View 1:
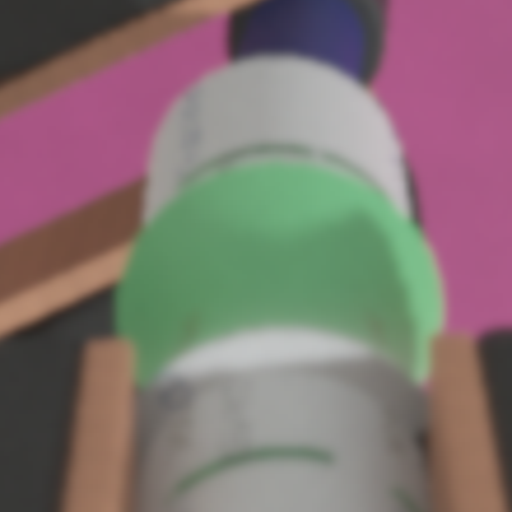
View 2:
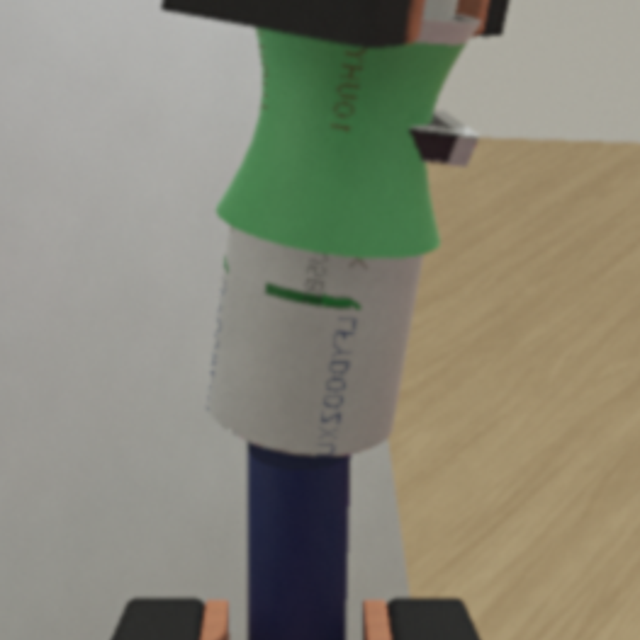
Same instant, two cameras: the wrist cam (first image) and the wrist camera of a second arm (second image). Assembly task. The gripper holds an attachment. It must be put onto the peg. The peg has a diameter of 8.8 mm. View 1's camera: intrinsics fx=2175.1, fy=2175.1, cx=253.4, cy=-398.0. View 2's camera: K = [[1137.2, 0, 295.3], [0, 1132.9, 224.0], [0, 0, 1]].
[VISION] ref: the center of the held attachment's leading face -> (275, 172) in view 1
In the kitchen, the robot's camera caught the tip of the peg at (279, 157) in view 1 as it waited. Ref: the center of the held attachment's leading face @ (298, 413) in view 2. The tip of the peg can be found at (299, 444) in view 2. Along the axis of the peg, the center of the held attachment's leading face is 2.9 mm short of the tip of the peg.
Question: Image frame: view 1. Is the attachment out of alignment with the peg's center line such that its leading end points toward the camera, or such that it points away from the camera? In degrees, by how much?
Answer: toward, 5°
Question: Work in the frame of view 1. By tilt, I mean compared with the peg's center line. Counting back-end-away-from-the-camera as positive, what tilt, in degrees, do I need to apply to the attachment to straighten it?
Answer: -5 degrees
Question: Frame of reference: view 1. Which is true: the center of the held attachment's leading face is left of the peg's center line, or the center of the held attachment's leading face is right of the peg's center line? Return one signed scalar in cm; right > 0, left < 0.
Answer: 0.0
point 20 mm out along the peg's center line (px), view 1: (250, 288)
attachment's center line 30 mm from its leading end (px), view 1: (282, 456)
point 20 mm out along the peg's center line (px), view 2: (301, 216)
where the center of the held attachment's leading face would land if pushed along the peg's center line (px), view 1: (279, 156)
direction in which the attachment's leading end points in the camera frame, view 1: [0.00, -0.21, 0.98]
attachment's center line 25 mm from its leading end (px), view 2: (344, 119)
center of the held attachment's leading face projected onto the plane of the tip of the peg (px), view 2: (298, 444)
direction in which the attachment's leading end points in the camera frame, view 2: [-0.14, 0.96, 0.25]
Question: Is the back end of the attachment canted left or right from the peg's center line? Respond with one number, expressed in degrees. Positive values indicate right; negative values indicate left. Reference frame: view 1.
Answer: +6
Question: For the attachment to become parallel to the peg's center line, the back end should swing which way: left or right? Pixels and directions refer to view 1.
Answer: left
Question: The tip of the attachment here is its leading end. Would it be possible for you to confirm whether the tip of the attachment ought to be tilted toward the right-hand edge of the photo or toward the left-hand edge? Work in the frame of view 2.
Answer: It ought to be tilted toward the right-hand edge.
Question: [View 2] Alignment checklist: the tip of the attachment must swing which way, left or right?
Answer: right
